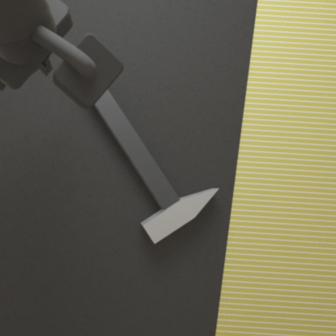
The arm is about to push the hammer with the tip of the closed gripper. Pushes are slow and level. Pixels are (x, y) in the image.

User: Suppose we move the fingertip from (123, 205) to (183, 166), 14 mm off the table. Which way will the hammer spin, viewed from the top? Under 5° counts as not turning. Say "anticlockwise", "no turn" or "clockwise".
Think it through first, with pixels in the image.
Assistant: In the image, it goes mostly right.
The center of mass is at (169, 206).
The push's line passes above the center of mass.
Pushing right, above the center of mass, turns it clockwise.
Answer: clockwise
